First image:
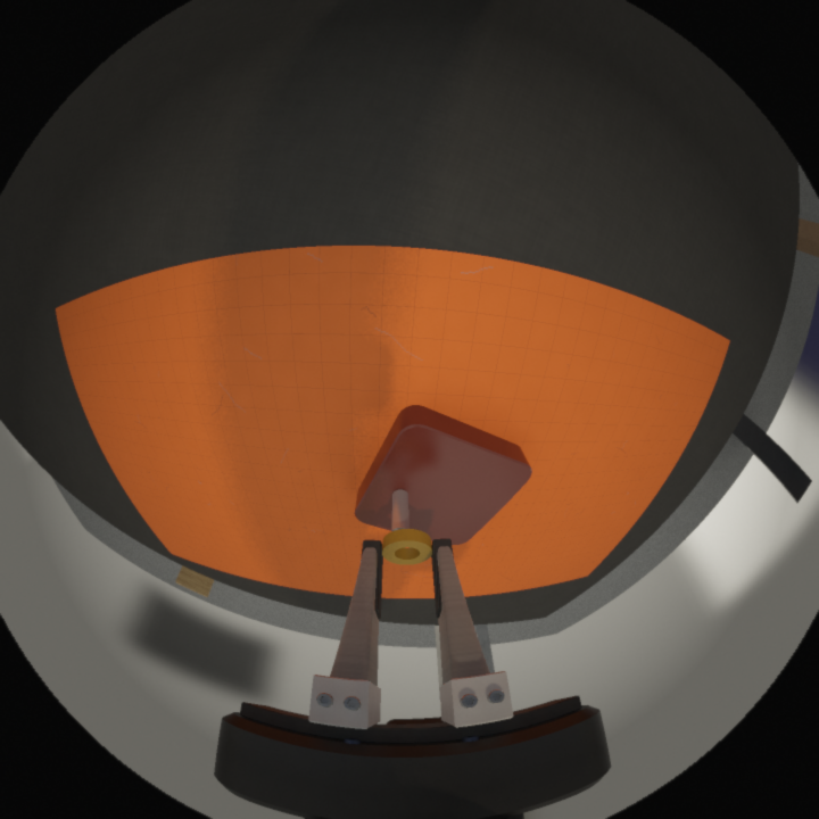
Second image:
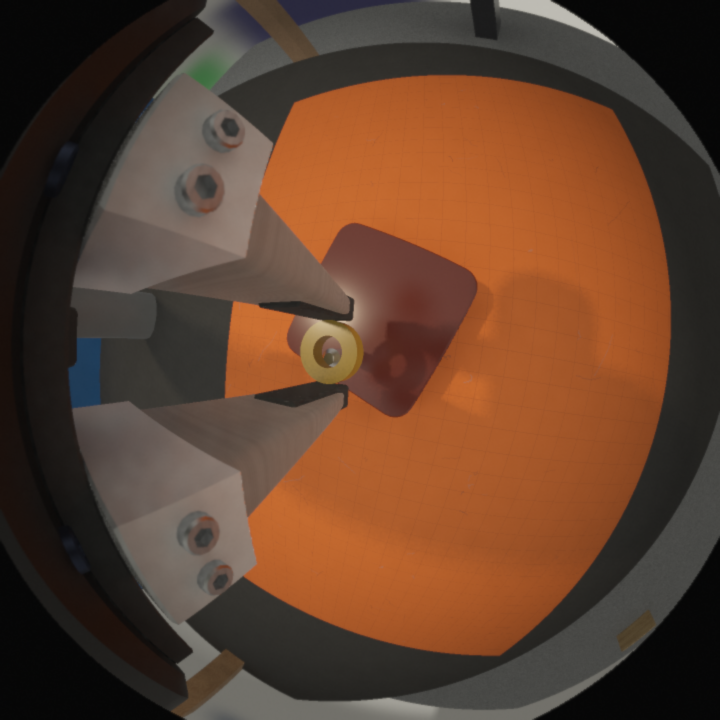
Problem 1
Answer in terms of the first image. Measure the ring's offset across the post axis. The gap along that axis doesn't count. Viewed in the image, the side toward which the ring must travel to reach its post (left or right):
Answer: Left
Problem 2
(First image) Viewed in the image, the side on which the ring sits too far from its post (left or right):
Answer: Right
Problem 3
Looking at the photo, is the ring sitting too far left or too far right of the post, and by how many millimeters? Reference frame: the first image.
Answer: Too far right, 3.1 mm
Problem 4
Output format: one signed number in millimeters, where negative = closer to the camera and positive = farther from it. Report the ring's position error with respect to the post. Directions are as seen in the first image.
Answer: 3.3
